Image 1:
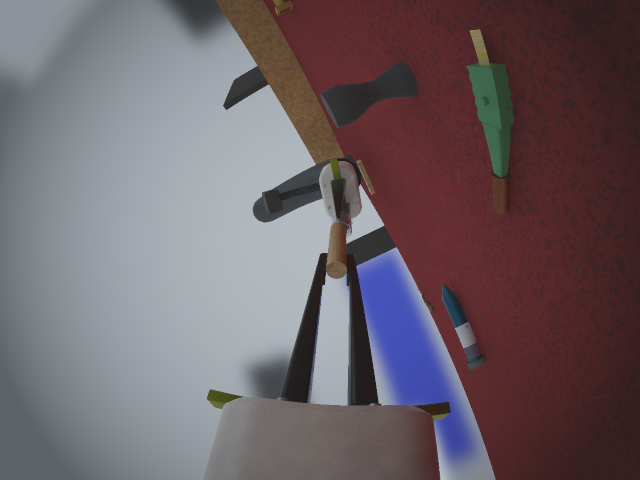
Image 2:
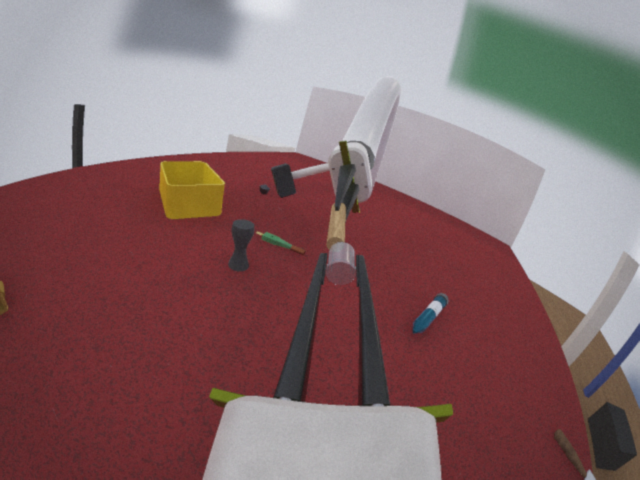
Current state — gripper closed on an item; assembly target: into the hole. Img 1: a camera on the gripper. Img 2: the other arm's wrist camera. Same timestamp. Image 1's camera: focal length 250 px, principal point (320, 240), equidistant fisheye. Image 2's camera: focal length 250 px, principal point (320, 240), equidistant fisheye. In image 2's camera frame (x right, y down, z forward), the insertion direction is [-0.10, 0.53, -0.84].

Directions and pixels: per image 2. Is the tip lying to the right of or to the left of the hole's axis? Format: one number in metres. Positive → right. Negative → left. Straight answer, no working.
-0.0057
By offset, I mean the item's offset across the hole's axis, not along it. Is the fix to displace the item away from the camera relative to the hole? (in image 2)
Yes
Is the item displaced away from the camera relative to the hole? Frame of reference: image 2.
No
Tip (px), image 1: (338, 229)
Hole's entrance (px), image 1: (341, 231)
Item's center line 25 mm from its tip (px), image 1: (337, 240)
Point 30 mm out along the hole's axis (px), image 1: (341, 245)
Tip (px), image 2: (335, 244)
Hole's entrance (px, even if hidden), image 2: (341, 252)
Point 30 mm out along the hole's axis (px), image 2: (342, 233)
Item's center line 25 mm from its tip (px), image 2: (336, 229)
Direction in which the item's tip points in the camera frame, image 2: [-0.10, 0.53, -0.84]
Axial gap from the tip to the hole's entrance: 0.0067 m
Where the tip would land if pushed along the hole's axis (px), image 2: (335, 249)
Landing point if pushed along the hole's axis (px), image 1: (338, 226)
